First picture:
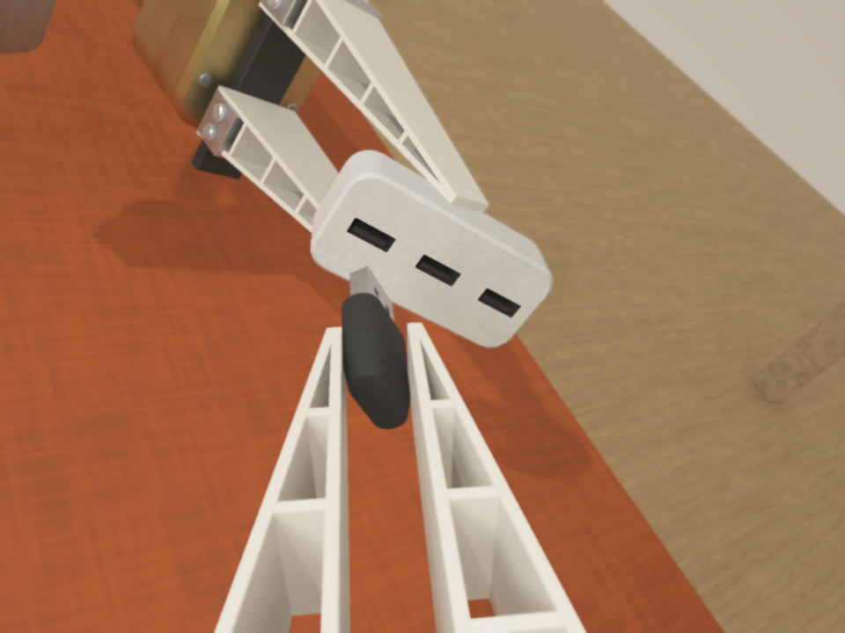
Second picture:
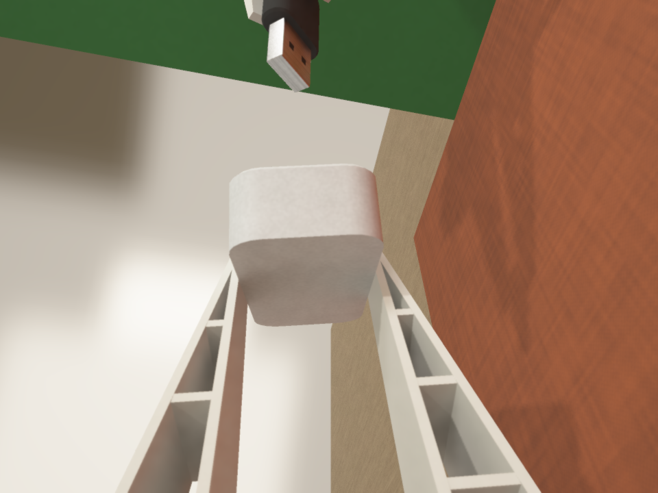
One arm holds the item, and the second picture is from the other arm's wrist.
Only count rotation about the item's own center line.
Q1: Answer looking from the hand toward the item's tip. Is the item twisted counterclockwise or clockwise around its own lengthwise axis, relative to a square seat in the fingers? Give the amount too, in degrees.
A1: Counterclockwise, 25 degrees

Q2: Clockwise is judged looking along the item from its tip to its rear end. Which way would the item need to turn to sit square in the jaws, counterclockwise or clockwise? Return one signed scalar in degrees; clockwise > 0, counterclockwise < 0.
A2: -25

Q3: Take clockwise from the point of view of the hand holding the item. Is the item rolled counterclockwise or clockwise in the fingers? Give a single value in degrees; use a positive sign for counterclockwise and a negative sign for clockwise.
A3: 25

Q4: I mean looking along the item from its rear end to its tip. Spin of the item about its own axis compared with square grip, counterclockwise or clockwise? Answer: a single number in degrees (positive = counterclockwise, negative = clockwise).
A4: 25
